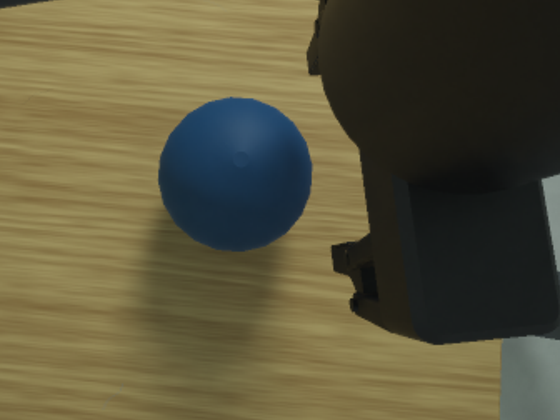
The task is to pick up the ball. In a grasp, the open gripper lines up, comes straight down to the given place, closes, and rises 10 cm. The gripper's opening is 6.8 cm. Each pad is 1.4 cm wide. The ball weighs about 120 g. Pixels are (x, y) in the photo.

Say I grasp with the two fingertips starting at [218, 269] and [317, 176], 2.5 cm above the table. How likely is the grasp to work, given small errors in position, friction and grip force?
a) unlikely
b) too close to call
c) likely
b
